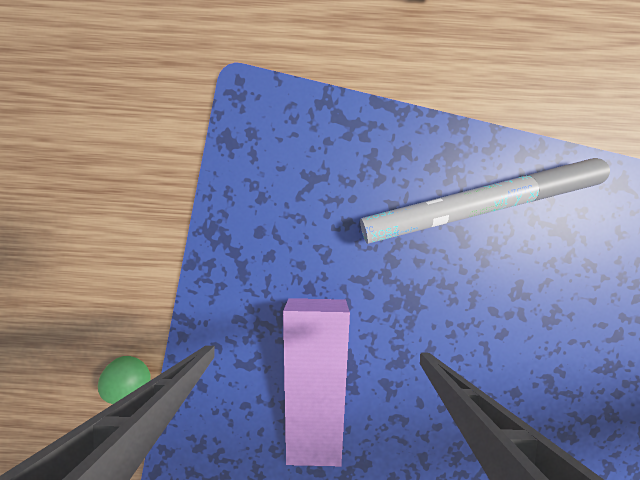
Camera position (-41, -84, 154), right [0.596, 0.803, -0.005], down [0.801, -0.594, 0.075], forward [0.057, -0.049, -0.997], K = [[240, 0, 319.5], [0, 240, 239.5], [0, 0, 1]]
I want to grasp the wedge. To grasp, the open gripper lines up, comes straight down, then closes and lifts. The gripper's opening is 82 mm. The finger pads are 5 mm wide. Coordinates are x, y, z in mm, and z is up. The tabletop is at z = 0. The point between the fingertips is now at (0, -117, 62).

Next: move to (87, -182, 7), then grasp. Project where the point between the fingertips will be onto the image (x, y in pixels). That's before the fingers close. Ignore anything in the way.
(317, 466)

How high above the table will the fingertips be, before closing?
7 mm

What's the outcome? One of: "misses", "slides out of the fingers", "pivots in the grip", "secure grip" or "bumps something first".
misses

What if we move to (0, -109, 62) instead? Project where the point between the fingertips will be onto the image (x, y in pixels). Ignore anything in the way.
(333, 343)

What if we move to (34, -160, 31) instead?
(291, 416)
